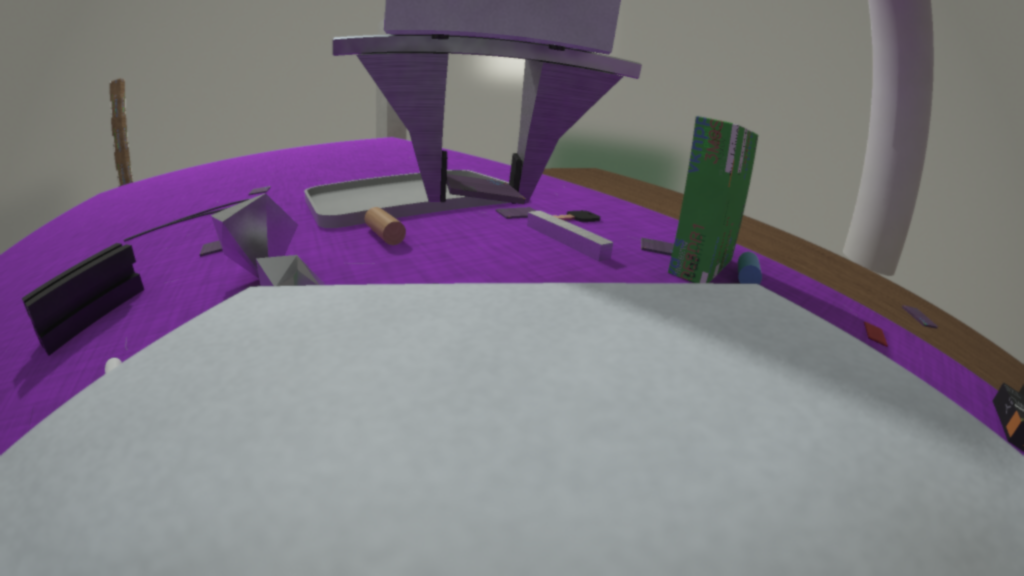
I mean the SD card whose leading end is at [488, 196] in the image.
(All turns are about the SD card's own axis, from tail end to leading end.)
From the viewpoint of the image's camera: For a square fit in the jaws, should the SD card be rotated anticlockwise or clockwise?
Anticlockwise

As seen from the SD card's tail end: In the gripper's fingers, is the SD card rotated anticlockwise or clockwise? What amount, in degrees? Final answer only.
6.7 degrees anticlockwise
